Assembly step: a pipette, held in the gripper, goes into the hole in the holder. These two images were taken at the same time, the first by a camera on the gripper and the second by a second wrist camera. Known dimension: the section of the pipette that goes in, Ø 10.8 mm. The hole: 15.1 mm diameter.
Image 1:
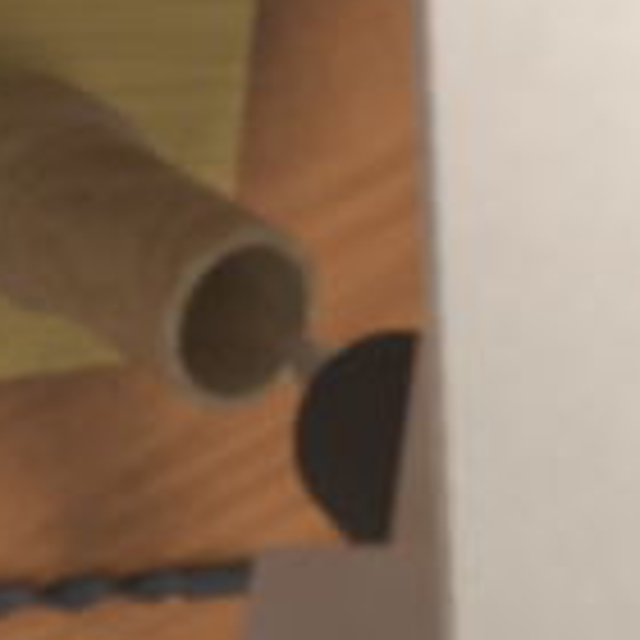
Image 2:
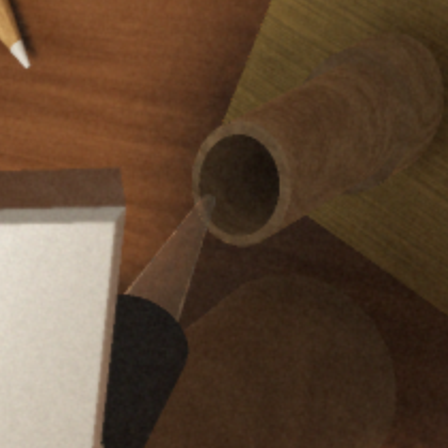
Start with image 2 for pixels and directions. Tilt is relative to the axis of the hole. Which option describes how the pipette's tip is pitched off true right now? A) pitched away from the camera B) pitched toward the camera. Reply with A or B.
A
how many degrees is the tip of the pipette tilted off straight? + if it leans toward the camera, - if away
-6°
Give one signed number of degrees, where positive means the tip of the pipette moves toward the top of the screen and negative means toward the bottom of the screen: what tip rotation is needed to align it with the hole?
-23
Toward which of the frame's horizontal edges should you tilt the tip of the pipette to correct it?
Toward the bottom edge
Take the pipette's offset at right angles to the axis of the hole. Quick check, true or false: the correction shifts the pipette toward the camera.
True
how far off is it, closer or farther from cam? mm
farther, 0.6 mm
